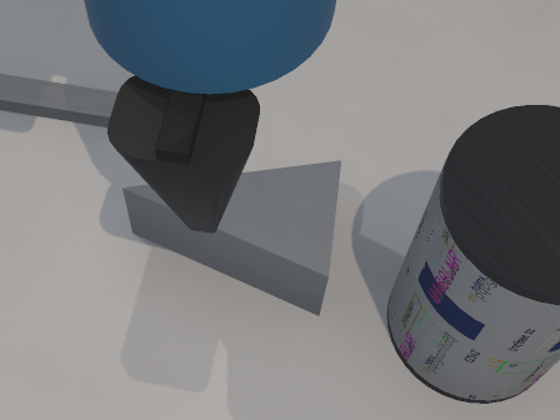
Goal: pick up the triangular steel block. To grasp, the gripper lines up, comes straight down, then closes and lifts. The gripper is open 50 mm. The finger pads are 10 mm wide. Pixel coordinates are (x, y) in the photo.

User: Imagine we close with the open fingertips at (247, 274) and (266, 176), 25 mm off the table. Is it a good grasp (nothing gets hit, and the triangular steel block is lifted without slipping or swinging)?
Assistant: Yes.
